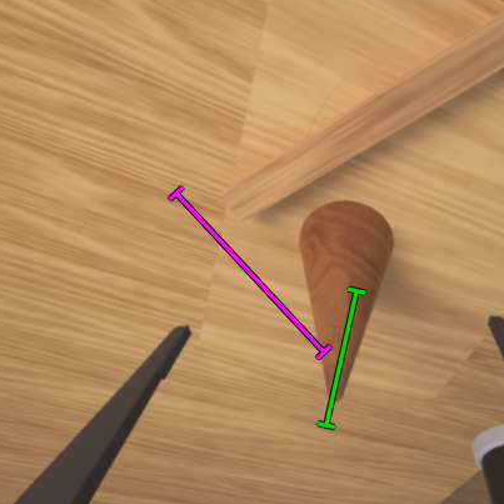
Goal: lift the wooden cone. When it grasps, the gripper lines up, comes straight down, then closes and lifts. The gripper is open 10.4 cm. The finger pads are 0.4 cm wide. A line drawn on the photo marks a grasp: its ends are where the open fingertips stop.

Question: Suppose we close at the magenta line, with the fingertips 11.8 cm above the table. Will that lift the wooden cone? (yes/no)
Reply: no
